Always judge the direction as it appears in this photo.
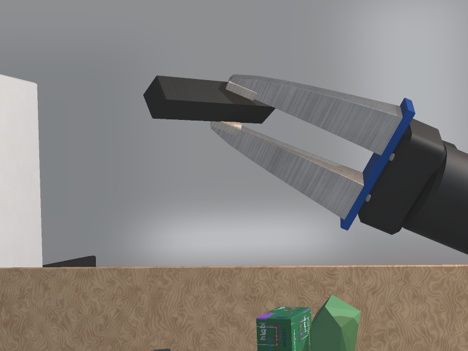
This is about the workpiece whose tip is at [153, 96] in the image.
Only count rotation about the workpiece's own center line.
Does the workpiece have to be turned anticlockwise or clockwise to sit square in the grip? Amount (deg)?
Anticlockwise, 19 degrees
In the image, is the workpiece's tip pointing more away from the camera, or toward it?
Toward
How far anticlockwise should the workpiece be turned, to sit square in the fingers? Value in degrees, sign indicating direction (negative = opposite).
19
